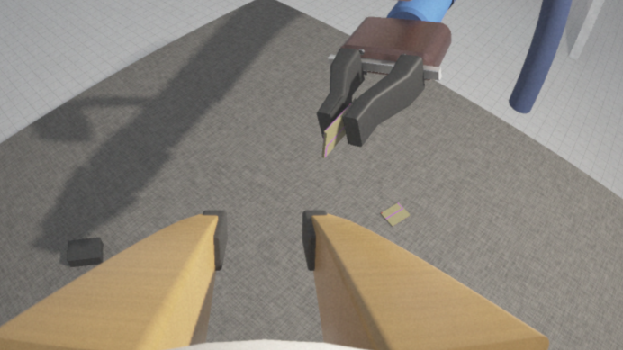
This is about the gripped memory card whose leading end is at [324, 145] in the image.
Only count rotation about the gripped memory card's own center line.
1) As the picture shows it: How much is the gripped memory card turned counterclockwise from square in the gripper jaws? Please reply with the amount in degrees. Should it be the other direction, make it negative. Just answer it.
-17

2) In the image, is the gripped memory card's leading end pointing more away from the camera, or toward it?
Toward

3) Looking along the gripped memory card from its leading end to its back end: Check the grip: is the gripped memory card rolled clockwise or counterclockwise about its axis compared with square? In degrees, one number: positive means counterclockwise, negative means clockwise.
-17
